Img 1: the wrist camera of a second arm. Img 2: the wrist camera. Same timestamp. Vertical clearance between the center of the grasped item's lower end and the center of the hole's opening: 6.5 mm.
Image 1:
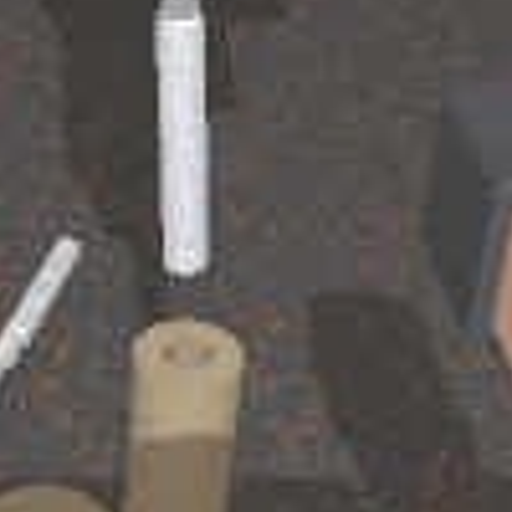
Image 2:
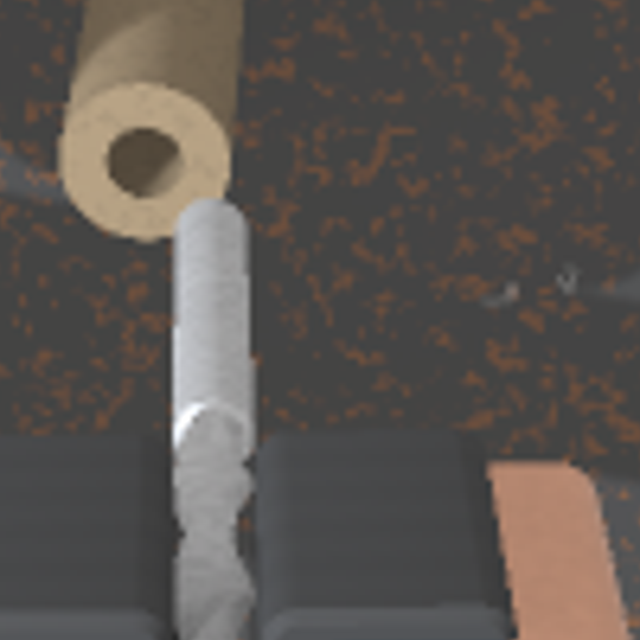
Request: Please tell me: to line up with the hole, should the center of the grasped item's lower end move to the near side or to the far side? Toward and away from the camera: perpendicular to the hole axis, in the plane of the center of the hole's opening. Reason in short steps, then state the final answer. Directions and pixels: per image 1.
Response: Image 1: leading end at [185, 265], hole at [188, 353]
Image 2: leading end at [210, 228], hole at [144, 163]
Let g be the gap along the axis, d the offset away from image 1's camera, and s the offset to the right in image 1
s ≈ -0.9 mm
In image 1 it looks 7.6 mm out along the axis: 0.8 g + 0.61 d = 7.6
In image 2 it looks 4.0 mm across the axis (right is positive): 0.98 d - 0.22 s = 4.0
Solving: g = 6.5 mm, d = 3.9 mm
So: near side

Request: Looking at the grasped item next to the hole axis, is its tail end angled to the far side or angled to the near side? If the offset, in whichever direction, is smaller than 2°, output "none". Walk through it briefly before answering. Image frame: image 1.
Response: Leading end at [185, 265]
20 mm back along its center line: [180, 56]
If it were straight, that would be at [200, 60]
The difference has a component of 2.7 px to the far side
At about 5.69 px/mm, that's 2.7 / 5.69 = 0.5 mm
Its tail end leans asin(0.5 / 20) = 1° that way, so its leading end points to the near side
So: none
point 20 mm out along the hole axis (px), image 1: [204, 155]
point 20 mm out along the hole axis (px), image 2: [120, 345]
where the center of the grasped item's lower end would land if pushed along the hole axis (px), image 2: [215, 172]
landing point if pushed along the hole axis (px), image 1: [181, 326]

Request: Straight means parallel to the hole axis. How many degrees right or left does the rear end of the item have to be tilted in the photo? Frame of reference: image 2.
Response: 2° left.

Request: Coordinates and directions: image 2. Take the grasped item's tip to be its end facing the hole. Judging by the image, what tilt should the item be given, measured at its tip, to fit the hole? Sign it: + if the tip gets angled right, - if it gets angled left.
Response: 2°
